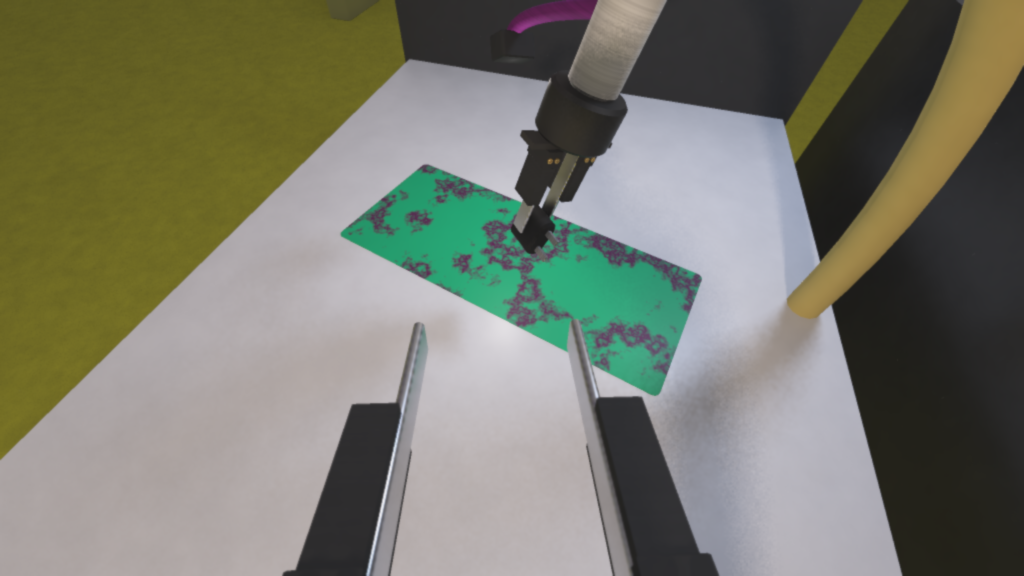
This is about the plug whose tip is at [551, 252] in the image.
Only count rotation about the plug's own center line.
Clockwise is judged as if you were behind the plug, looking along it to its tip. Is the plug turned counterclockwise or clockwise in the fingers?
Counterclockwise

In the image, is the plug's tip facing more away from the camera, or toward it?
Toward
